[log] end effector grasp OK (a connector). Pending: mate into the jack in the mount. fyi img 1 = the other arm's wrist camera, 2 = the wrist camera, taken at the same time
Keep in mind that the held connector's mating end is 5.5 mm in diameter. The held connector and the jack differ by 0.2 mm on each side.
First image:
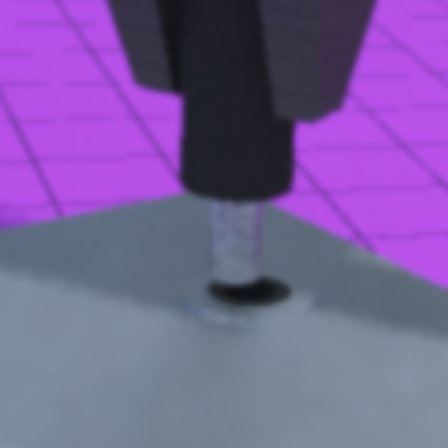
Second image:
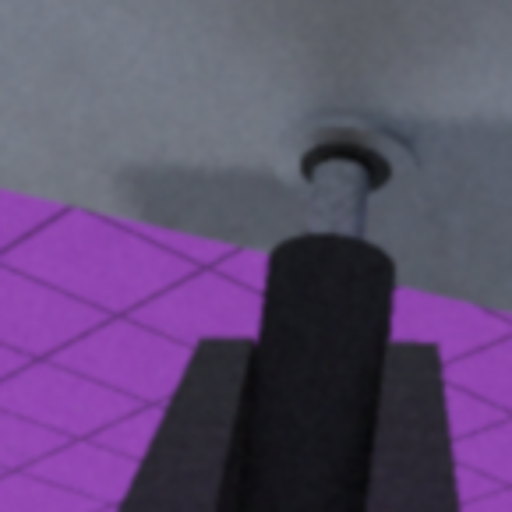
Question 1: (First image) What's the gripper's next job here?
Shift the connector 1.6 mm to the right and 2.7 mm further from the camera. Then guide it straight in.
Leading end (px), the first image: [234, 280]
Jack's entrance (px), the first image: [249, 290]
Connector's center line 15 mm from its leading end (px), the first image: [237, 147]
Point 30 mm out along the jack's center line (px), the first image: [256, 20]
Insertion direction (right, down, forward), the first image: [-0.08, 0.89, 0.45]
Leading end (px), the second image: [341, 169]
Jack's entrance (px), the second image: [345, 169]
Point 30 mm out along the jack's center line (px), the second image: [317, 445]
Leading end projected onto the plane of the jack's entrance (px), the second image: [343, 150]
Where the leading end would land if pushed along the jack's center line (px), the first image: [234, 299]
